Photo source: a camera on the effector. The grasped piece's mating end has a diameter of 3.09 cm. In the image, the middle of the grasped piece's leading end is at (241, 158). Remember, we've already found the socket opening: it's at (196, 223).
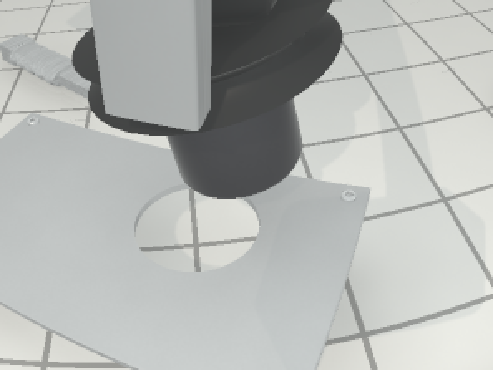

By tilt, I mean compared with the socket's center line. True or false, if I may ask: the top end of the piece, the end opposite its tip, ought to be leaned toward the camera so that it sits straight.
True

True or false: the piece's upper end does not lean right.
true

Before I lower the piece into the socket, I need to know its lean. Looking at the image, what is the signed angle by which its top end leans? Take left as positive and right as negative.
11°

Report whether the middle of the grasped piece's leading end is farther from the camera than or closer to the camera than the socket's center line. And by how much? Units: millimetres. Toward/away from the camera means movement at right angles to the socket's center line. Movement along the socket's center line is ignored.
farther, 3.2 mm

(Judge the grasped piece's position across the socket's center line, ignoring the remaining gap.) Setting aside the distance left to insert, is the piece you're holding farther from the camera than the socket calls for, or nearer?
Farther
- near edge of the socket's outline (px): (196, 272)
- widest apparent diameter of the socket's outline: 126 px
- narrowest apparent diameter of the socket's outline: 89 px
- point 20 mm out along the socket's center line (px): (191, 169)
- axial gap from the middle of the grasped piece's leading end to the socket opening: 19.6 mm
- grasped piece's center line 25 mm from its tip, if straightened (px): (238, 73)
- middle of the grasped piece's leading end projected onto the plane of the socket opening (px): (242, 211)
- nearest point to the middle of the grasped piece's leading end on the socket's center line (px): (191, 170)
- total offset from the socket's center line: 12.8 mm
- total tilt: 11 degrees
